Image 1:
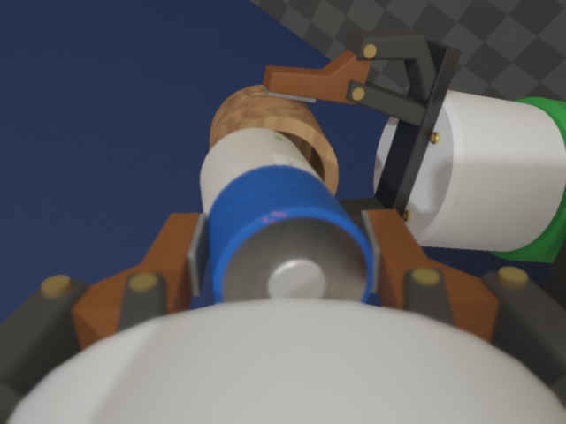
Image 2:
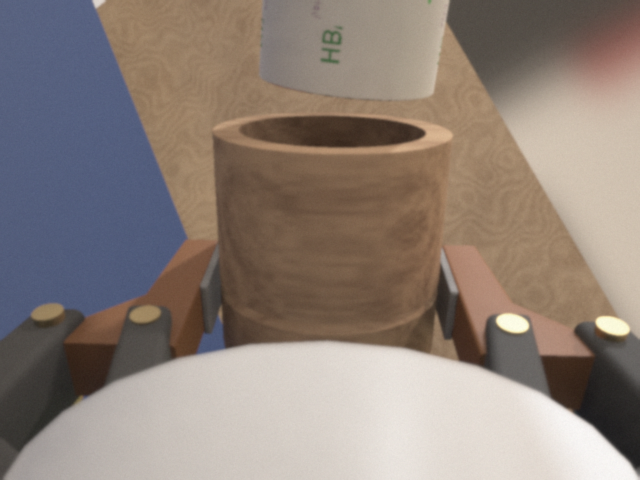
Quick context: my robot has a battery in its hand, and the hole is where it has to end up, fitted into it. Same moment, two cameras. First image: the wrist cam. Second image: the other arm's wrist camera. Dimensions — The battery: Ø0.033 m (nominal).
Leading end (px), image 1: (253, 179)
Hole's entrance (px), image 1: (273, 180)
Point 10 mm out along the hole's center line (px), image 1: (277, 193)
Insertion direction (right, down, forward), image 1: [-0.11, -0.46, 0.88]
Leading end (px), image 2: (345, 83)
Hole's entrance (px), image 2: (332, 129)
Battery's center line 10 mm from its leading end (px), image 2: (351, 28)
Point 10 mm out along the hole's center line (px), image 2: (333, 72)
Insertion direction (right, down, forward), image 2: [-0.02, 0.94, 0.35]
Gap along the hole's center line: 7 mm
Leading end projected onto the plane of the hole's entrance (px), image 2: (344, 122)
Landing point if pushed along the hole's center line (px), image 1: (252, 170)
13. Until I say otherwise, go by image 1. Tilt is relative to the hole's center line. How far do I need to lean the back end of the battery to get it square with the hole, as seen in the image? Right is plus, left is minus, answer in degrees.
-5°
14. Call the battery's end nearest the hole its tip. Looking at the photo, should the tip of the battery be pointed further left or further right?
It should be pointed further right.
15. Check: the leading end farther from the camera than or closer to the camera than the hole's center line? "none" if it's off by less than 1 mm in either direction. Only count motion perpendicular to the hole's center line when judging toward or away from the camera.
Closer
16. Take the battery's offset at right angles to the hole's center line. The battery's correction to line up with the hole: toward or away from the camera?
Away
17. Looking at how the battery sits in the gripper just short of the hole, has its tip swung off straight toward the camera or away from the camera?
Its tip has swung 3° away from the camera.
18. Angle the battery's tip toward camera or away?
toward
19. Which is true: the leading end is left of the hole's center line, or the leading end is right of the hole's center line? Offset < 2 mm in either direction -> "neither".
Left
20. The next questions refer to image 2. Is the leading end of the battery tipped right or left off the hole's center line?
Left
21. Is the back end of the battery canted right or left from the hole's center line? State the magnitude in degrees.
5° right
